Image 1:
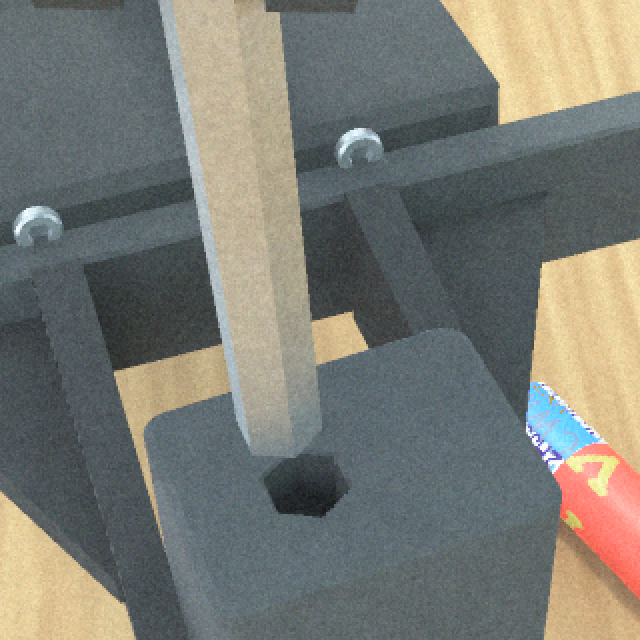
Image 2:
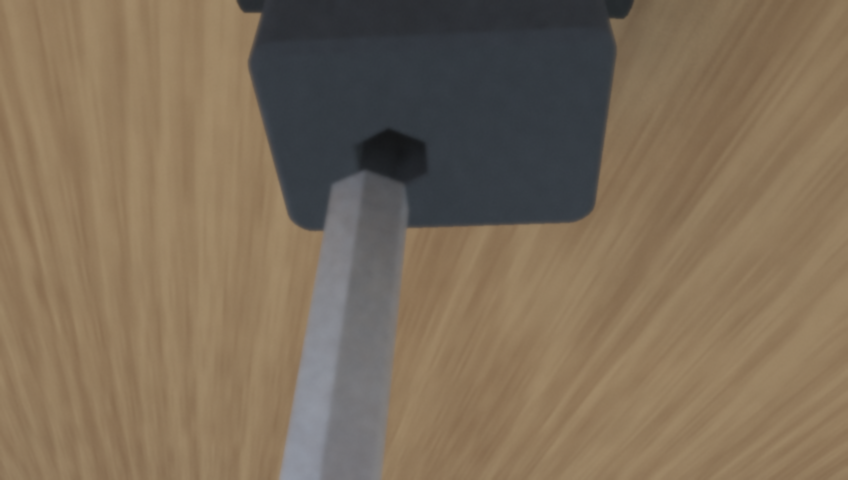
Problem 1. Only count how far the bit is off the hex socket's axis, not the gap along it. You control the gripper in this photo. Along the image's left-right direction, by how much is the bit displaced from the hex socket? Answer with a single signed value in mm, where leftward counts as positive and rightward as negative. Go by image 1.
+1.6 mm
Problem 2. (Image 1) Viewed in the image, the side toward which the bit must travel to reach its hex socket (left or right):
Right
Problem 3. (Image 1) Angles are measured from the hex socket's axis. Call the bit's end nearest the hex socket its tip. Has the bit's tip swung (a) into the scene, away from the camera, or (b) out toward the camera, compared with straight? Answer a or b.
a
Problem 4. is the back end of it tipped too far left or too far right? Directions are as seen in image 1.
left
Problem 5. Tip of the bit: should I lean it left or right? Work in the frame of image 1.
Left.
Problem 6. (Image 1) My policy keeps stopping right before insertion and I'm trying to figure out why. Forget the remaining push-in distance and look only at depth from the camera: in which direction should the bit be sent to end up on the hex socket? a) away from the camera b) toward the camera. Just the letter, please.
b
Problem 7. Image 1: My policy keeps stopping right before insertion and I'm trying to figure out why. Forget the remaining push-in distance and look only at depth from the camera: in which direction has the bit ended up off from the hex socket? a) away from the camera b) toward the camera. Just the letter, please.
a
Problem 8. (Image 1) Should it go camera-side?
Yes.
